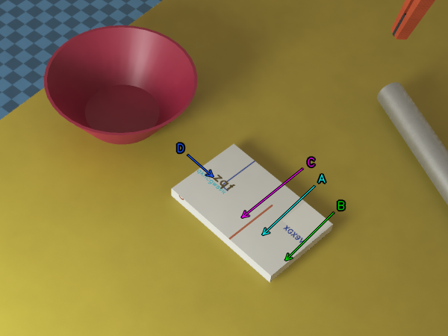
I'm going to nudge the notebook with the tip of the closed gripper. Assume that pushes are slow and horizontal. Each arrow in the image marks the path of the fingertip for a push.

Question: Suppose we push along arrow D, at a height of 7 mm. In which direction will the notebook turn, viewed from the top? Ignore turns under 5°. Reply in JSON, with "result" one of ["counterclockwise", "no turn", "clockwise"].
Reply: {"result": "no turn"}
